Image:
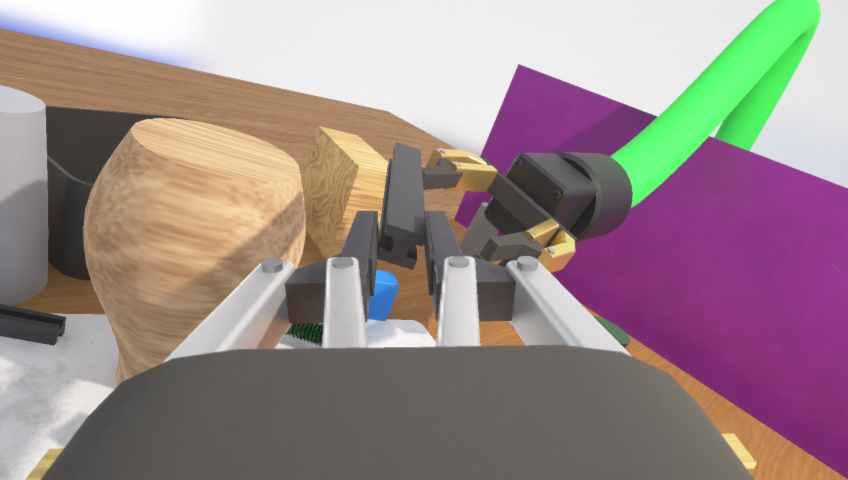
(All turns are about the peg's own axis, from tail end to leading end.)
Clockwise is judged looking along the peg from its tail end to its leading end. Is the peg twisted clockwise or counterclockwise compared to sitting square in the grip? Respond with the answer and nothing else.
Clockwise
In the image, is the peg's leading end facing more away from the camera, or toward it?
Away
